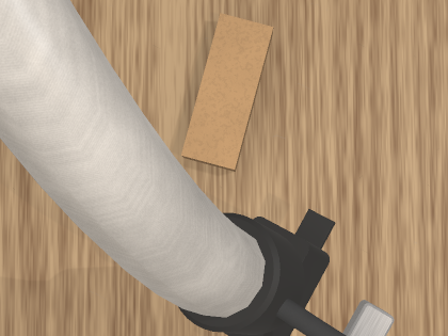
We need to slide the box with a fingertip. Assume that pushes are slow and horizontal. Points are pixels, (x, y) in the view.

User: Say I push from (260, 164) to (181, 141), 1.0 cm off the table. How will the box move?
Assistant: It slides, and turns clockwise by about 45° (seen from above).
